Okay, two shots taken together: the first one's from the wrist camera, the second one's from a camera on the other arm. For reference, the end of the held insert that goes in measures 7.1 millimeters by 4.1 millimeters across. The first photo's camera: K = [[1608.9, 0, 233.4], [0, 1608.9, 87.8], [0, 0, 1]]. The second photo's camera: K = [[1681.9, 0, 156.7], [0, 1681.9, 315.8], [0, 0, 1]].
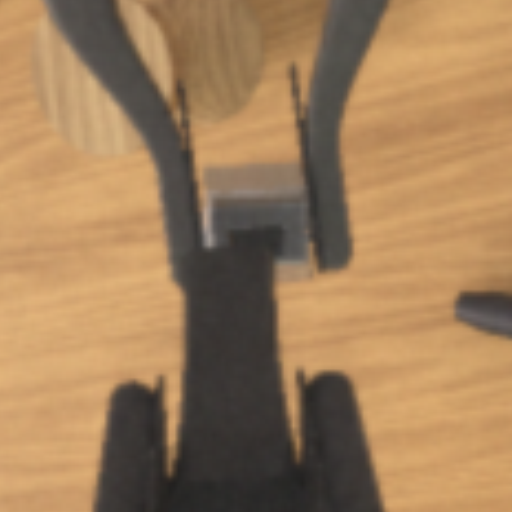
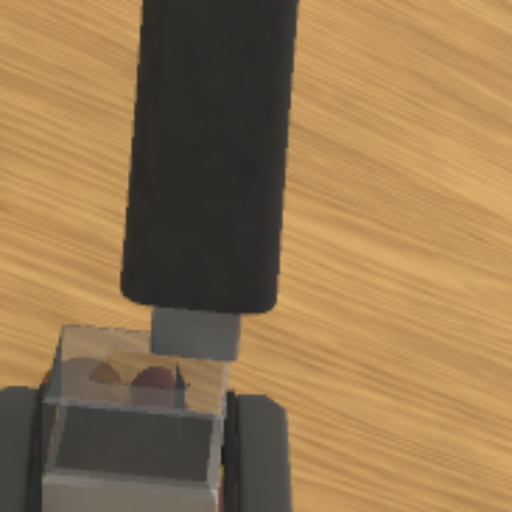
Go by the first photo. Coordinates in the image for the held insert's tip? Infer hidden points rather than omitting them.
(228, 265)

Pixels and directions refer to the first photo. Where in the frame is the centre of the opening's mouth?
(258, 245)

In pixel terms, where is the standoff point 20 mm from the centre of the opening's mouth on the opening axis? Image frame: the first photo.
(264, 292)

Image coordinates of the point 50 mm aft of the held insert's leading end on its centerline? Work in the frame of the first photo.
(233, 412)

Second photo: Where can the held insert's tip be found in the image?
(195, 344)

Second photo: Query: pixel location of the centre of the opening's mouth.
(139, 366)

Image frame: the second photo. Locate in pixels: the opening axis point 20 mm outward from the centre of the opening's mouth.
(150, 144)

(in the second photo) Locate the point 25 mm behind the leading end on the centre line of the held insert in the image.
(216, 60)

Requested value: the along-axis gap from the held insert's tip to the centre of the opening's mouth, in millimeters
1 mm

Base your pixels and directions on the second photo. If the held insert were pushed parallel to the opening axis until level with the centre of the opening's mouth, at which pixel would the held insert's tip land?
(194, 355)

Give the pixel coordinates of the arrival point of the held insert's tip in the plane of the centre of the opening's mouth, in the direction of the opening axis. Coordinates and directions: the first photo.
(228, 263)

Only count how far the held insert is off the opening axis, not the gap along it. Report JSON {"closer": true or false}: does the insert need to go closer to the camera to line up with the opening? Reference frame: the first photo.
{"closer": true}

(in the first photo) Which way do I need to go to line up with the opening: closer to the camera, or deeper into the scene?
Closer to the camera.

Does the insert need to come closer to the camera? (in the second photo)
Yes.

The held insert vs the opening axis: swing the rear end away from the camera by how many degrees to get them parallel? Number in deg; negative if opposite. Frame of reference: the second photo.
0
